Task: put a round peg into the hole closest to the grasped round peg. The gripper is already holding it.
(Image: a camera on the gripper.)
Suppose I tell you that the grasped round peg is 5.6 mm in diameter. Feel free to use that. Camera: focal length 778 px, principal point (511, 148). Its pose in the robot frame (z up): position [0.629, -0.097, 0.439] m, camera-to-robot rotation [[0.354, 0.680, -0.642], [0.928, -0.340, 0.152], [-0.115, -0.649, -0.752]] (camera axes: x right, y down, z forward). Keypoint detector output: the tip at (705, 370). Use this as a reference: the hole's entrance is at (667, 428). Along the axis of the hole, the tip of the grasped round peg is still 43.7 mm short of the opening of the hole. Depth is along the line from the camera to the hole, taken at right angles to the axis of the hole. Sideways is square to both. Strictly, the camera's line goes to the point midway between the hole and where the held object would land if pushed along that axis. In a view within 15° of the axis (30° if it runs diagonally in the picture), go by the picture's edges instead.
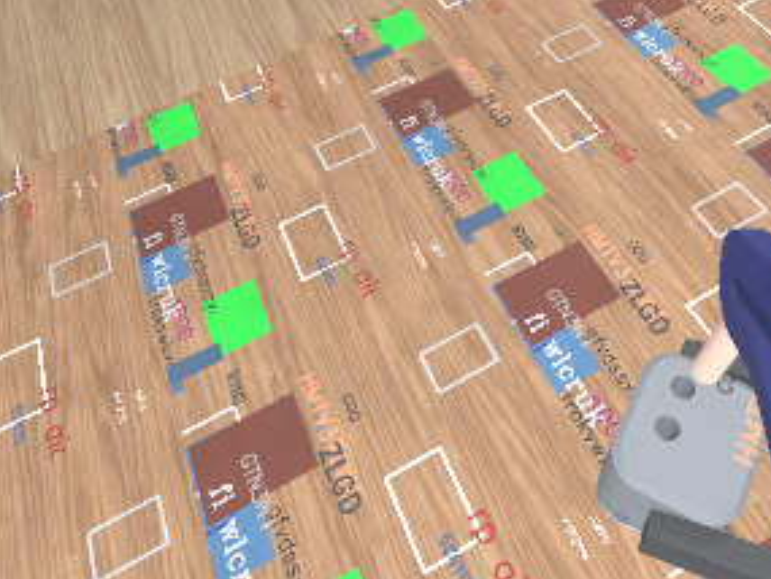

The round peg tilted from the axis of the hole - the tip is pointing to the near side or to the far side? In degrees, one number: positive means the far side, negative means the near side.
0.3

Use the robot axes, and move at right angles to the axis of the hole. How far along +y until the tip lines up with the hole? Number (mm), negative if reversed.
1.1

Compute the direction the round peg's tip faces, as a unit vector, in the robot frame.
[-0.15, -0.11, -0.98]

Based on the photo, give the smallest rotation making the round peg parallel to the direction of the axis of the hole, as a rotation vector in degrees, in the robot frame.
[1, -2, 0]

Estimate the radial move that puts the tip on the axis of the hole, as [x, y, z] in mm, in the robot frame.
[-1.8, 1.1, 0.1]

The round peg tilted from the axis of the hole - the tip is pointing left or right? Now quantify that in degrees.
left, 2.2 degrees
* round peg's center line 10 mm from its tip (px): (719, 351)
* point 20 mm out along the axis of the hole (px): (683, 400)
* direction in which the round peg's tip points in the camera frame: [-0.04, 0.57, 0.82]
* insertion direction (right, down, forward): [-0.01, 0.59, 0.81]
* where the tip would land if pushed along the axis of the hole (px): (666, 437)
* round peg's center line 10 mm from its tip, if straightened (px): (717, 350)
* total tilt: 2.2 degrees
